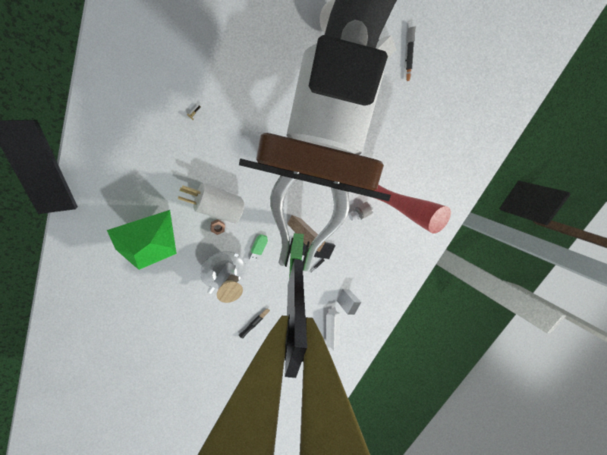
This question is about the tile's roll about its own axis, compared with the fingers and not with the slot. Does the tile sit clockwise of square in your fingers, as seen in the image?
Yes
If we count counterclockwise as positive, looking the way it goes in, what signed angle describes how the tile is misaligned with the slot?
-9.4°
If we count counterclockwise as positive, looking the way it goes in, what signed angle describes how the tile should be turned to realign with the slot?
9.4°
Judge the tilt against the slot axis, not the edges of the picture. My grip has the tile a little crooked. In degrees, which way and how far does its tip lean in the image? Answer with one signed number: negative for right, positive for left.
4.2°
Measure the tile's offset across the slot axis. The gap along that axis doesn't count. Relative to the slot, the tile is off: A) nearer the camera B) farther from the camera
A
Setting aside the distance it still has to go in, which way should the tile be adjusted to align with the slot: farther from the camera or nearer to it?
Farther
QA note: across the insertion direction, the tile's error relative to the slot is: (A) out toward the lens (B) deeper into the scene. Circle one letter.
A
